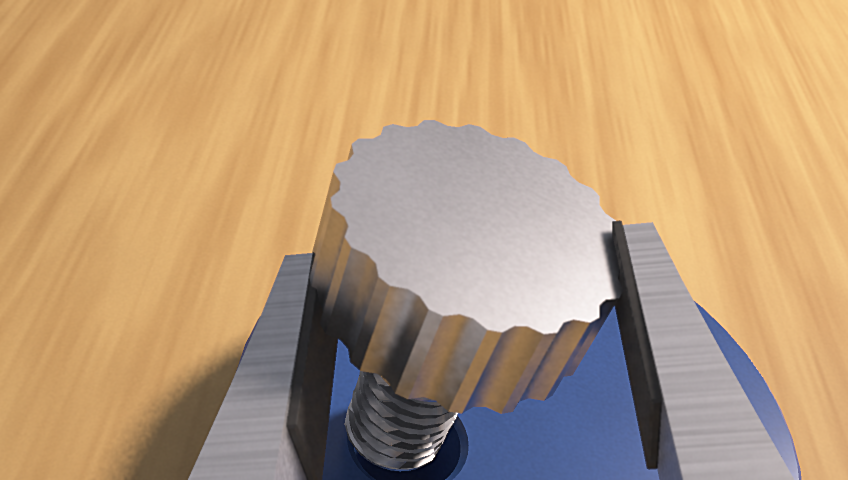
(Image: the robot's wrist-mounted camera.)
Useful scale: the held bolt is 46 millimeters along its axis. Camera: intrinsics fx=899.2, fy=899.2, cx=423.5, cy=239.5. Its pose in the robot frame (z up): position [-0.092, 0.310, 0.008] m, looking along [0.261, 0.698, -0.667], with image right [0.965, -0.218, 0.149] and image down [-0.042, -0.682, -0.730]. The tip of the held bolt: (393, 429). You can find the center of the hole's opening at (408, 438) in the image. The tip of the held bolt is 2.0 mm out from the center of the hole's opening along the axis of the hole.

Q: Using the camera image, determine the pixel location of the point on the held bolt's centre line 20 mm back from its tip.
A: (427, 348)
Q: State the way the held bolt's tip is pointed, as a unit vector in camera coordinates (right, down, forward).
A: [-0.27, 0.72, 0.64]
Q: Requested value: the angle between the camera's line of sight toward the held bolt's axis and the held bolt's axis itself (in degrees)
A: 38°
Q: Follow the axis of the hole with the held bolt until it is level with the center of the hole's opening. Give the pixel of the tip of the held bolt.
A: (391, 437)
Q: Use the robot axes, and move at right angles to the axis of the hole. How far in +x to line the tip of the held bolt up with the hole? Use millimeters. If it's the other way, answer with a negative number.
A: 3
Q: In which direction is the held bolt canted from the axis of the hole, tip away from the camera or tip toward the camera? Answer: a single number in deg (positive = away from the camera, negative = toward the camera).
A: -2
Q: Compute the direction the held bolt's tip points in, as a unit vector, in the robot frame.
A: [-0.12, 0.02, -0.99]
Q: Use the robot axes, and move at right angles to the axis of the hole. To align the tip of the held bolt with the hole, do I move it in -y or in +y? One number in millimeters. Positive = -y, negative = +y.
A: 1
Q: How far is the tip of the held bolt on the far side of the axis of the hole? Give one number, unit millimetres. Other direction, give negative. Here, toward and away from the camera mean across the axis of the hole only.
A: 0
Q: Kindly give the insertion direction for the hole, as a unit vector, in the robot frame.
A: [0.00, 0.00, -1.00]
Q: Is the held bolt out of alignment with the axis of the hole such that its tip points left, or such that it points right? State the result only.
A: Left
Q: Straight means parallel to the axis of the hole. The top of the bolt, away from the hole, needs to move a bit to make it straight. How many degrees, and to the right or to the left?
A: 7° to the left
